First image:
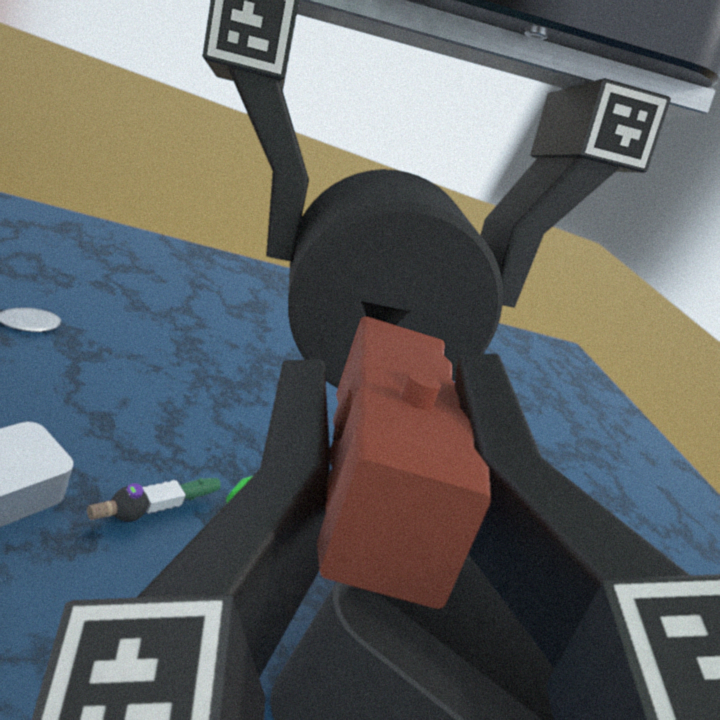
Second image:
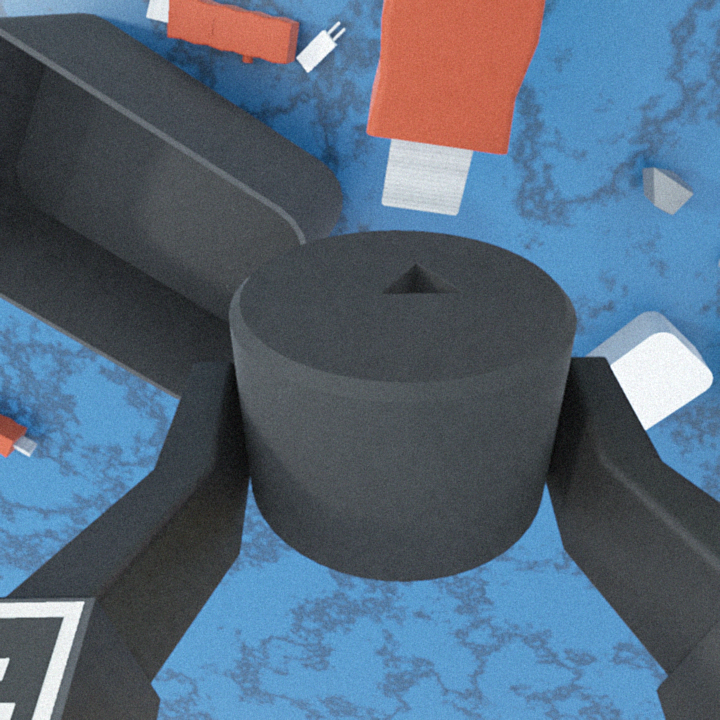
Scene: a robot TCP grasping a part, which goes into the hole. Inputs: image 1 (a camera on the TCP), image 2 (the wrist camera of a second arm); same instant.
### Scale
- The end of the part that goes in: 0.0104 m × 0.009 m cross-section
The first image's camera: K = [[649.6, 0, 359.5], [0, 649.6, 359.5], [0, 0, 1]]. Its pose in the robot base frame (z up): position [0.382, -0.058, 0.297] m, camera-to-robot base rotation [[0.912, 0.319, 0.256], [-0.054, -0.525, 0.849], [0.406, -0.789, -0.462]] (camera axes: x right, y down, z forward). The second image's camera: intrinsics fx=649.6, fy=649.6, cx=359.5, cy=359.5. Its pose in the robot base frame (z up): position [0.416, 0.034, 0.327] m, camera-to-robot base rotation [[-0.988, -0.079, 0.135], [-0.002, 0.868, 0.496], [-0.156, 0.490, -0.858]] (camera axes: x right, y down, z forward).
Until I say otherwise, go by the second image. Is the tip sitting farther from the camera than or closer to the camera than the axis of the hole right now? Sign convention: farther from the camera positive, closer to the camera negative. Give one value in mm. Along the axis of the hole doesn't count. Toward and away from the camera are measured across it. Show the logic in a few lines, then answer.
The second image: tip at [419, 200], hole at [420, 282]
The first image: tip at [388, 351], hole at [381, 319]
Let g be the gap along the axis, d the offset away from the second image's camera, and s the offset to the right in the second image
s ≈ -0.7 mm
In the second image it looks 11.3 mm out along the axis: 0.9 g + 0.44 d = 11.3
In the first image it looks -0.4 mm across the axis (right is positive): -0.56 d - 0.83 s = -0.4
Solving: g = 11.7 mm, d = 1.8 mm
Answer: 1.8
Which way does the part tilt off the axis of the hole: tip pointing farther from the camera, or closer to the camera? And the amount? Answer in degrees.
7° farther
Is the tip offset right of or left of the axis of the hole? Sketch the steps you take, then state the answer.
Tip at [419, 200], hole at [420, 282]
Gap along the axis ≈ 11.8 mm
Pushed straight in, it lands at [415, 277]
Its miss has a component of 4.6 px left
Scale that way ≈ 6.78 px/mm
Offset = 4.6 / 6.78 = 0.7 mm
Answer: Left
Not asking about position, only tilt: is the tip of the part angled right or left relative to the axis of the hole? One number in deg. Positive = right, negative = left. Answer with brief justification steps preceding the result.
Tip at [419, 200]
20 mm back along its center line: [449, 47]
If it were straight, that would be at [425, 41]
The difference has a component of 23.6 px right
At about 8.32 px/mm, that's 23.6 / 8.32 = 2.8 mm
Its tail end leans asin(2.8 / 20) = 8° that way, so its tip points left
Answer: -8
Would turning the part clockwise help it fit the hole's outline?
No.
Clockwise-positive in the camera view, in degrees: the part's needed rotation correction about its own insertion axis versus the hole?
-4°
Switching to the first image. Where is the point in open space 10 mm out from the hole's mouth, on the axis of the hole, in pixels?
[386, 339]
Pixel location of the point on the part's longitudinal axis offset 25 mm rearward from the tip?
[391, 396]
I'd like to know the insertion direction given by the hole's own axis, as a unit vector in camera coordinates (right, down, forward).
[-0.08, -0.48, 0.88]
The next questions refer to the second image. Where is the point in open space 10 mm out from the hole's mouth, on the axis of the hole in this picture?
[423, 217]
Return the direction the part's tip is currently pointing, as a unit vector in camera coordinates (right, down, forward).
[-0.12, 0.75, 0.65]
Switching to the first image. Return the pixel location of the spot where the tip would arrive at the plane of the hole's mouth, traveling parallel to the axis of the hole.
[381, 327]
